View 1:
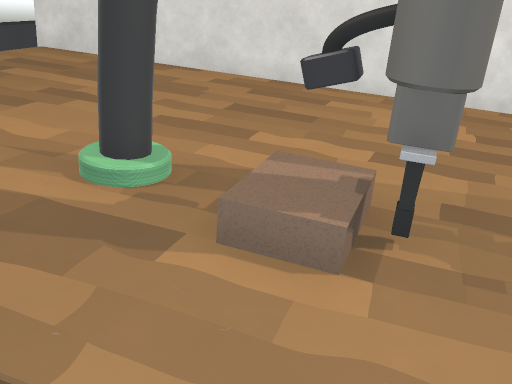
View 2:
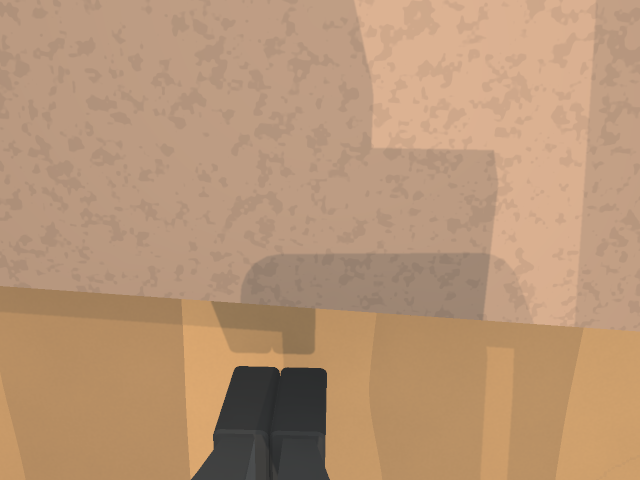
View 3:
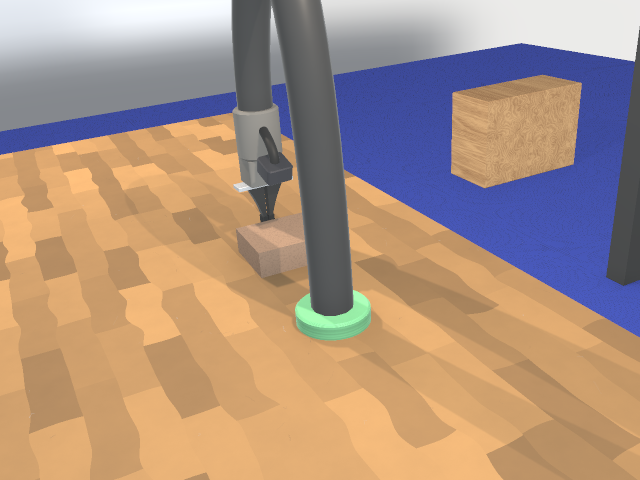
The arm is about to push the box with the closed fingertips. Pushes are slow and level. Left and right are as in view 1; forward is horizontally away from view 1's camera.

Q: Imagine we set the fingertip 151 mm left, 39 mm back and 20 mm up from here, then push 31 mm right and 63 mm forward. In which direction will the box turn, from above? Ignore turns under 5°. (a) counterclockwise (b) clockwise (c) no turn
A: b
